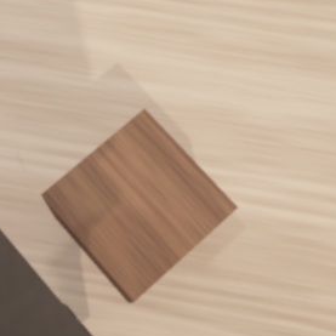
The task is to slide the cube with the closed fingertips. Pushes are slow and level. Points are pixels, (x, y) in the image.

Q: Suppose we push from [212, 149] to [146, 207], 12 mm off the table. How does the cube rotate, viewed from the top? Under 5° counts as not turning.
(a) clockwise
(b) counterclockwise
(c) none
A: c
